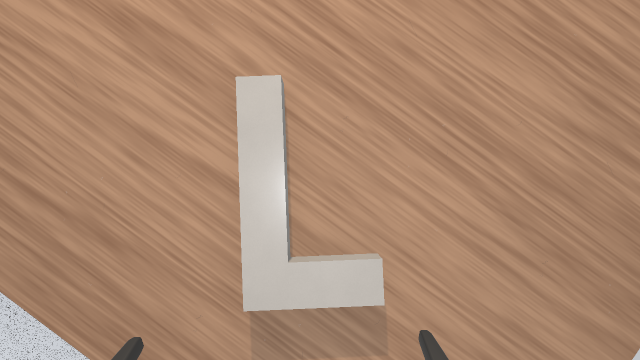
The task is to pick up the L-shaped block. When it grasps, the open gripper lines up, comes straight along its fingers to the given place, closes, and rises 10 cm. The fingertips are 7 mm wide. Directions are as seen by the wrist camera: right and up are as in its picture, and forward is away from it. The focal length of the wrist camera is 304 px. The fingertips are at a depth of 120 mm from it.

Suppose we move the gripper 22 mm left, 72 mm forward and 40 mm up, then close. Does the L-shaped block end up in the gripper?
Yes.
